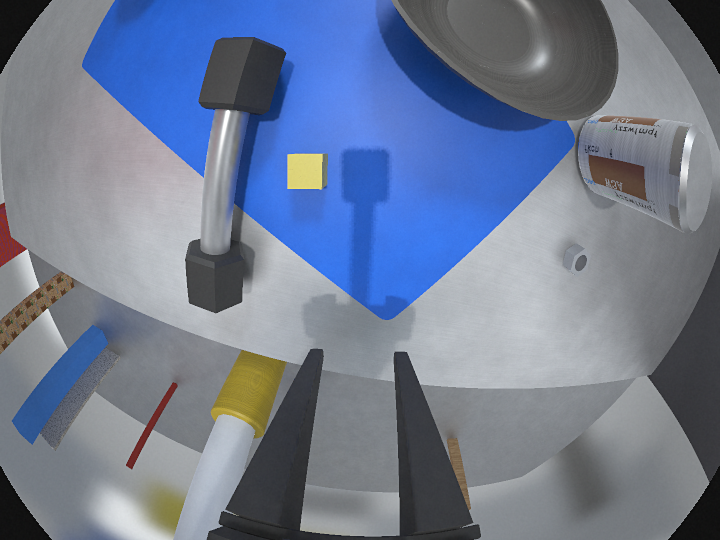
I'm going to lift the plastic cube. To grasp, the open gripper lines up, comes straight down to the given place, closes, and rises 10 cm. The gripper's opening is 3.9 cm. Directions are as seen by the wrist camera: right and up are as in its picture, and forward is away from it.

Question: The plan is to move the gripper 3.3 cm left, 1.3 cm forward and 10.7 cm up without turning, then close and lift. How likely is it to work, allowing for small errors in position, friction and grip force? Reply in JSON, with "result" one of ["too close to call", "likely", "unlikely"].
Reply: {"result": "too close to call"}

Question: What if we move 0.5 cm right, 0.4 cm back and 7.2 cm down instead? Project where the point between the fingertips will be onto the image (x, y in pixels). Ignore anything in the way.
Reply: [365, 457]

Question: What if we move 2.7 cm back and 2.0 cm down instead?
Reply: [358, 411]

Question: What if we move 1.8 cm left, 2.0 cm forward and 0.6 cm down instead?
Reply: [330, 352]

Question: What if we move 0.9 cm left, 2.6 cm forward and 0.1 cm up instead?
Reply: [345, 339]

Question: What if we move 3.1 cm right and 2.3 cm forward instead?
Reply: [407, 342]

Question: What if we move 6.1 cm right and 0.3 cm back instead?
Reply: [465, 351]

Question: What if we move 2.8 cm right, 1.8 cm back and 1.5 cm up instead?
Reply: [416, 336]
